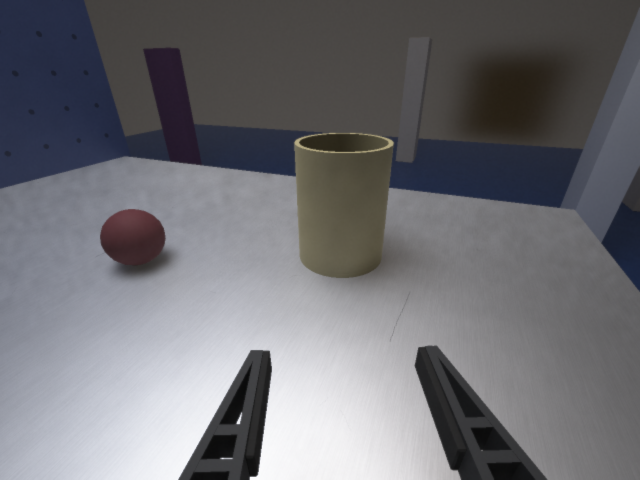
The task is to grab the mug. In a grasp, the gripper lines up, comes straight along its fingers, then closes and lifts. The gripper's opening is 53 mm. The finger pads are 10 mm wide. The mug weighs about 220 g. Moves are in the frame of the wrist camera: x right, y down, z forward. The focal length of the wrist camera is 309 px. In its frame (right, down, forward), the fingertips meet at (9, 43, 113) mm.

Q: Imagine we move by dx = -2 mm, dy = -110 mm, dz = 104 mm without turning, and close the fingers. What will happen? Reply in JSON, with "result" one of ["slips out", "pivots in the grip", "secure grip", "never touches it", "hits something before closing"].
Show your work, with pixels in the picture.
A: Open fingertips: (291, 144) and (366, 143)
Their height above the table: 101 mm
Way in: a finger hits the mug at (371, 151).
Answer: {"result": "hits something before closing"}
